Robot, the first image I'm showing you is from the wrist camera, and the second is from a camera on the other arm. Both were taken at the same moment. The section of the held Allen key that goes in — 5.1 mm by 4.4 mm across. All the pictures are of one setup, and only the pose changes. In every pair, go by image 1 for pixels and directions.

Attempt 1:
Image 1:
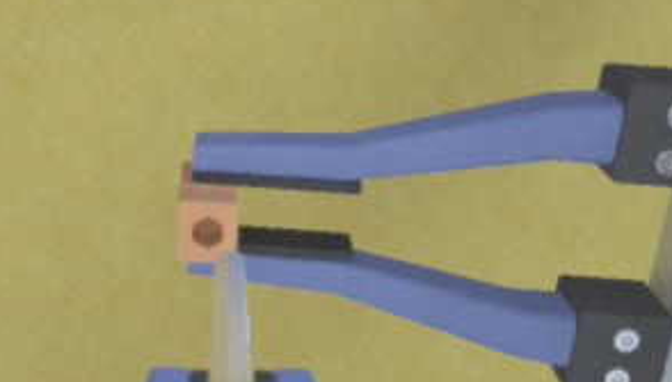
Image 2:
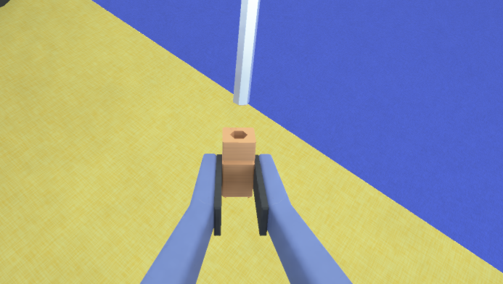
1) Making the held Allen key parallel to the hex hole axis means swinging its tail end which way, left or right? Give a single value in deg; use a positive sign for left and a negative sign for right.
-1
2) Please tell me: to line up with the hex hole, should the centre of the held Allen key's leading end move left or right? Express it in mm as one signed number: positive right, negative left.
-3.3
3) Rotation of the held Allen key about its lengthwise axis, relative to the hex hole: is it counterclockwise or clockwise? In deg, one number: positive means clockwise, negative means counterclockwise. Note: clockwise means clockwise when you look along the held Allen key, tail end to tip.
-11
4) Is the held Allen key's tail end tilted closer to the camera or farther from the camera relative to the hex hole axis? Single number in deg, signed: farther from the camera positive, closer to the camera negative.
-3
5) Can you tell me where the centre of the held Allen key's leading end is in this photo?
(229, 263)
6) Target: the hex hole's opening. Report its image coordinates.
(207, 232)
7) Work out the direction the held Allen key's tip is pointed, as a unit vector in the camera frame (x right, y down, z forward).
[0.00, -0.34, 0.94]

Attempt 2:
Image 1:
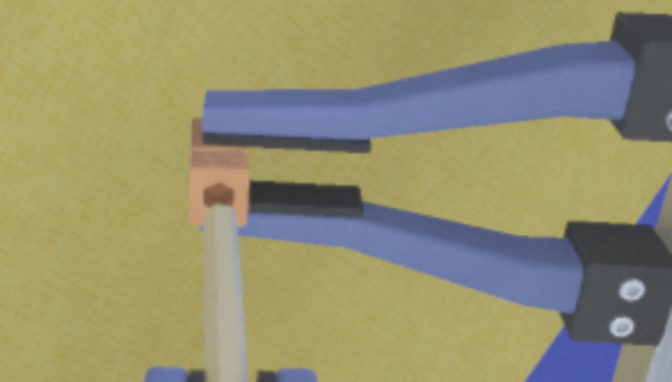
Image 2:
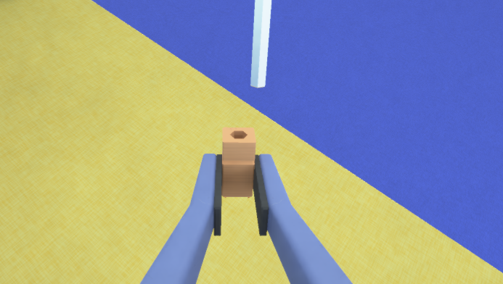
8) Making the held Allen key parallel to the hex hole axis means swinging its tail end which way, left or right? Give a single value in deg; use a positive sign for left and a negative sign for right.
0
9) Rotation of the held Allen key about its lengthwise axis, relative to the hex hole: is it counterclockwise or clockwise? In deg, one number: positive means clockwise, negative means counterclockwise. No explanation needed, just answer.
-23
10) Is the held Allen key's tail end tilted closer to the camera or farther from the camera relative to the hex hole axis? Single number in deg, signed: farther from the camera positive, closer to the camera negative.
0
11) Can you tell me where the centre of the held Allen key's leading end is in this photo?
(220, 217)
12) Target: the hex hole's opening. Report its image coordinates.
(218, 197)
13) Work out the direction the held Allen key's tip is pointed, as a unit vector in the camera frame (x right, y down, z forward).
[-0.02, -0.50, 0.87]

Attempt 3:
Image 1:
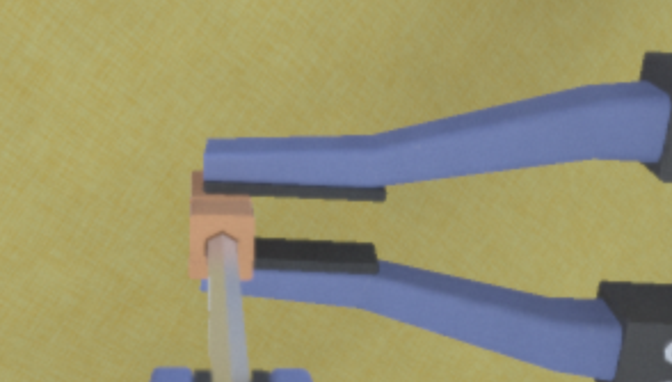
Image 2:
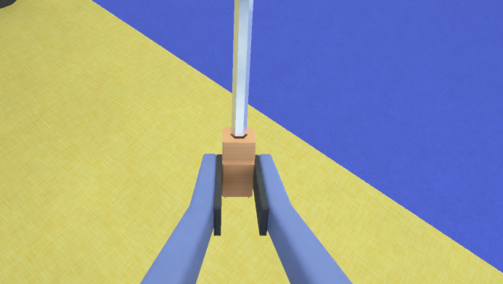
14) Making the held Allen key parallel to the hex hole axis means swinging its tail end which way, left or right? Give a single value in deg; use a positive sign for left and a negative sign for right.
0
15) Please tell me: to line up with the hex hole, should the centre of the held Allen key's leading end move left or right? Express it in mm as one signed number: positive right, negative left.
0.0
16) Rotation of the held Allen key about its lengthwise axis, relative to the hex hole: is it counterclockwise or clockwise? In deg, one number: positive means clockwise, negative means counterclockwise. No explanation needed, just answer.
0
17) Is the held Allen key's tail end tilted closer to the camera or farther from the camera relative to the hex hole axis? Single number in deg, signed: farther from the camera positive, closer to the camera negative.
0
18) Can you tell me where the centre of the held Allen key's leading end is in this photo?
(221, 248)
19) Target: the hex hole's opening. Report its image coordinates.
(221, 248)
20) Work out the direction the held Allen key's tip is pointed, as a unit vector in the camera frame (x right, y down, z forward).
[-0.03, -0.39, 0.92]
